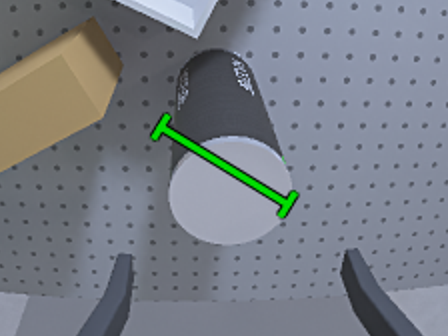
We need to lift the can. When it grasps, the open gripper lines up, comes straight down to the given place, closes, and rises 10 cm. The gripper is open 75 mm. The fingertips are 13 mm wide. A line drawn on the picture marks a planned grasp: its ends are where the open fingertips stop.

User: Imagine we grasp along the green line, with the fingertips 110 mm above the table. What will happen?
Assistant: It's held firmly, and lifts cleanly.
